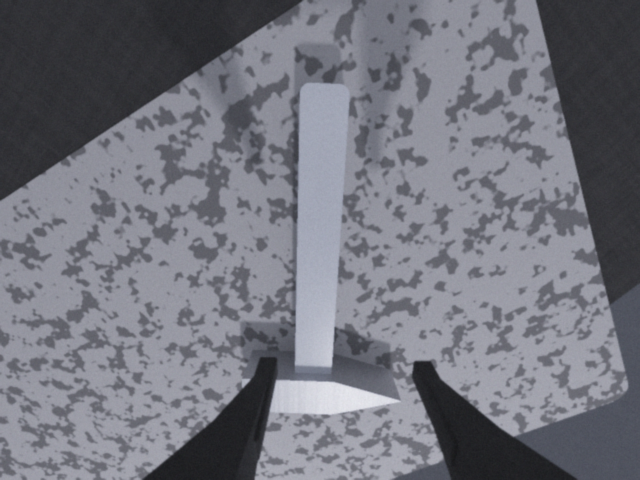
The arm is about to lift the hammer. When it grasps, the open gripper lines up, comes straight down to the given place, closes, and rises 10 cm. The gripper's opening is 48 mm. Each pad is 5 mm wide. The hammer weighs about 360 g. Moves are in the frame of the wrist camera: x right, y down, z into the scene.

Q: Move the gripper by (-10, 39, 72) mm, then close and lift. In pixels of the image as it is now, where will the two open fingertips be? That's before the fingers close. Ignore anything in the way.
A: (281, 370) and (355, 372)

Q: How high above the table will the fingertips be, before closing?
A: 7 mm

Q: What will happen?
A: A finger hits the hammer on the way in.
